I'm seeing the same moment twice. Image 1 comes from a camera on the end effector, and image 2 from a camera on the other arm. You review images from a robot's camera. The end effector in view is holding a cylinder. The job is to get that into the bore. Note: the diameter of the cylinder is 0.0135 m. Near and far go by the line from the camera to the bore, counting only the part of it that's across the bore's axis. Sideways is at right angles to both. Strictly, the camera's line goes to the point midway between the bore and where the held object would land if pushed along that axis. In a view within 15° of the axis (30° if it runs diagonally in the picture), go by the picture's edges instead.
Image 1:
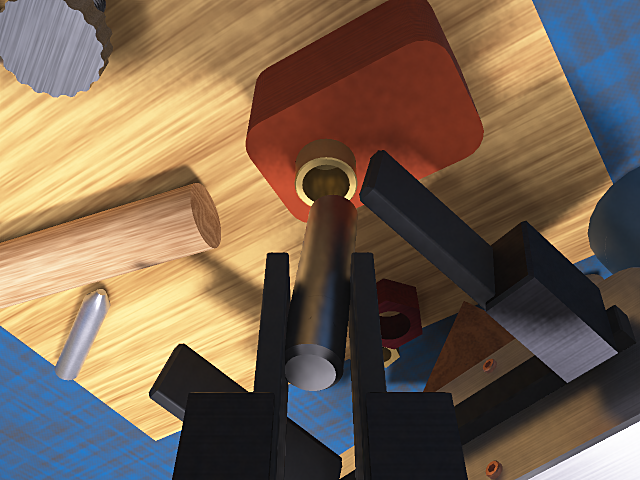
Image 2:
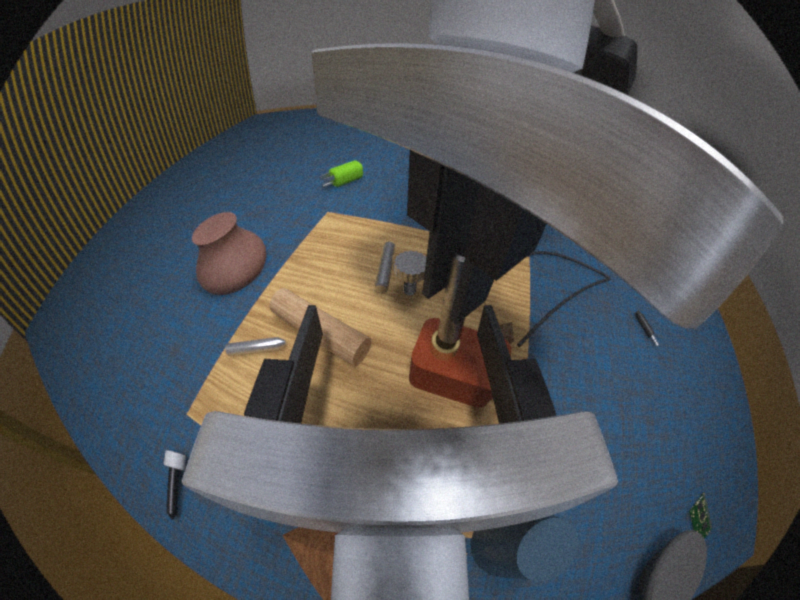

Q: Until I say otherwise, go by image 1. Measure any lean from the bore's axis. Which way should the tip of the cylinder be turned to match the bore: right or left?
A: Left
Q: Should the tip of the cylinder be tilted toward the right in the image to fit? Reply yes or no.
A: no
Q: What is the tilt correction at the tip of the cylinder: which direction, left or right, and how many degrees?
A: Left, 6°
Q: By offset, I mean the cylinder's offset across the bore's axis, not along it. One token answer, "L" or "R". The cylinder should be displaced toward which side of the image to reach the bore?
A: L
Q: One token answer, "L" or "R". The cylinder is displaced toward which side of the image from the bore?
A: R
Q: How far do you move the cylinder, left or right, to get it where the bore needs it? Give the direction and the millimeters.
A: 2.1 mm left
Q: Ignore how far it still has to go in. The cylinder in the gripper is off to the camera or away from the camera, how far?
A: Away from the camera, 2.2 mm.
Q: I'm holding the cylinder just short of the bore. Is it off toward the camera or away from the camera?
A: It's off away from the camera.
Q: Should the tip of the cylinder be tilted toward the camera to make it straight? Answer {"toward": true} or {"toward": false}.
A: {"toward": true}
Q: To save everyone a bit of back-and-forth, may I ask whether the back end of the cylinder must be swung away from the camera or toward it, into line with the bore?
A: Away
